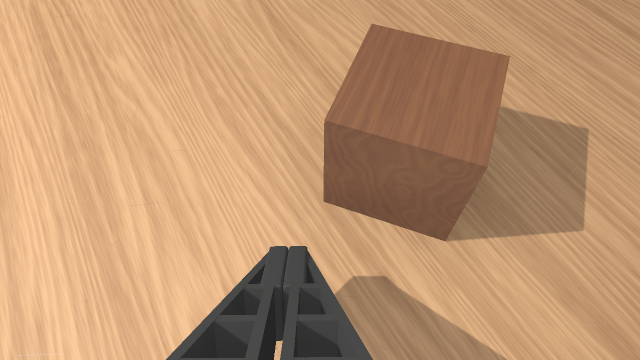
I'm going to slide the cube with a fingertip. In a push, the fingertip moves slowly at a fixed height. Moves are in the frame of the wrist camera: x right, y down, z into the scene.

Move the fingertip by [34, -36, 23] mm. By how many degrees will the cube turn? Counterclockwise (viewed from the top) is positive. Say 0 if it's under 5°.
0

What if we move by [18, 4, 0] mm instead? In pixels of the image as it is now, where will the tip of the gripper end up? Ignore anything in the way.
[342, 282]
